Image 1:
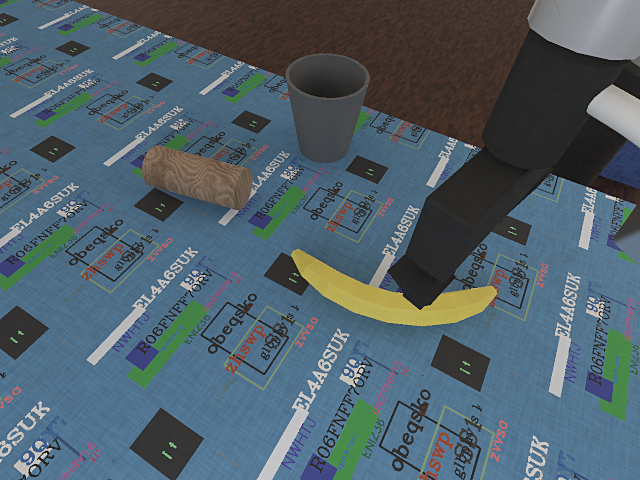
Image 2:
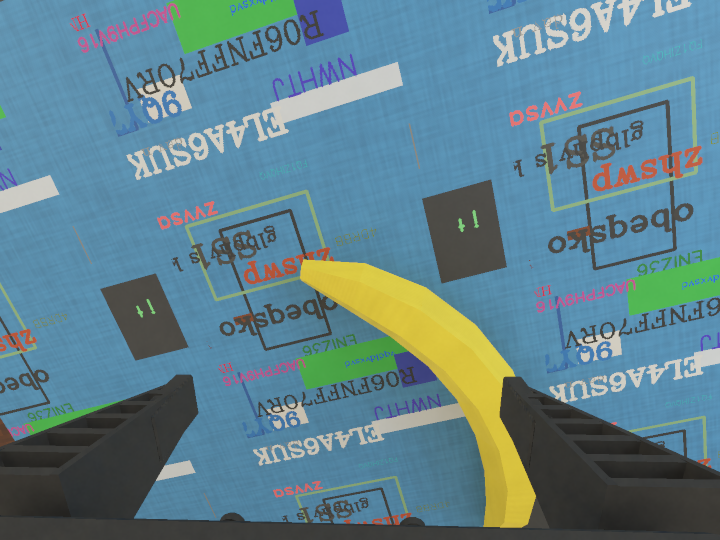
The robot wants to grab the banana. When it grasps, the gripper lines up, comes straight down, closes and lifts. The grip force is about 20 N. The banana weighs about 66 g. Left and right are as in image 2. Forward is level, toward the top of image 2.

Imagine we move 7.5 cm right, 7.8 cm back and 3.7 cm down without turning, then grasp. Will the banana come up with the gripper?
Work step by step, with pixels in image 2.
Open fingertips: (392, 485) and (607, 489)
Their height above the table: 0.5 cm
Way in: clear.
The fingers overlap it by 1.6 cm from their tips.
Width at the pads: 2.3 cm
Once gripped, the pads press on it about 5° from head-on.
Weight: about 66 g
Center of mass: (464, 393), 6.7 cm horizontally from the middle of where it's gripped
The pads can hold that.
Answer: Yes.
